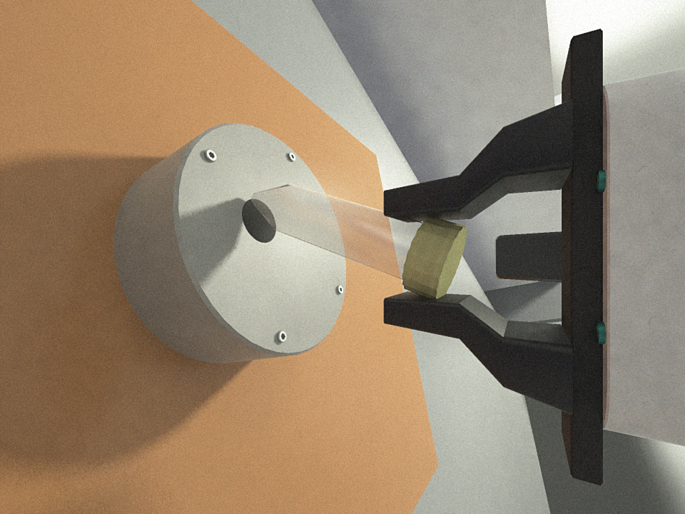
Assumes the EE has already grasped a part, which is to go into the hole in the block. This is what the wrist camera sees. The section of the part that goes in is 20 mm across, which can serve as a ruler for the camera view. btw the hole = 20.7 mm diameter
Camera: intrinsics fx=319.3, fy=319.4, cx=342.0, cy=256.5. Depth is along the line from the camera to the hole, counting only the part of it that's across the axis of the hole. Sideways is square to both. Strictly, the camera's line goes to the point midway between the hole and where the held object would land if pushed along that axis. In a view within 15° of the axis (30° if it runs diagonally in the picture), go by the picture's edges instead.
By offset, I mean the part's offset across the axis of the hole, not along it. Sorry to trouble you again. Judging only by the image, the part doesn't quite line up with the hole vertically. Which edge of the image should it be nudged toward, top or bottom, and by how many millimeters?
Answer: Bottom, 9.7 mm
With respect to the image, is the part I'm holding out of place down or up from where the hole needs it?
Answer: up
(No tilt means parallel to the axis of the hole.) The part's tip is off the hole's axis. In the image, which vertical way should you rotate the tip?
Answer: Down
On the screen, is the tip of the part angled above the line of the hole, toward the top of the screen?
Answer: Yes
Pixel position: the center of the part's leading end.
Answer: (255, 198)
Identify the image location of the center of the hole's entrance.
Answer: (260, 220)
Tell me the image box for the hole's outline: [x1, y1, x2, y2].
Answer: [242, 198, 276, 242]
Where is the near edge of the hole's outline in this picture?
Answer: (245, 227)
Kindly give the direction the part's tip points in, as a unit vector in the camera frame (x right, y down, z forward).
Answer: [-0.82, -0.32, 0.47]
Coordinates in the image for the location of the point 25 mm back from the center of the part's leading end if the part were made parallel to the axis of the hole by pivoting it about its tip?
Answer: (299, 177)
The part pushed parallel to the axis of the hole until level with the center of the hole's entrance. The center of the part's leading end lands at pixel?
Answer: (250, 200)
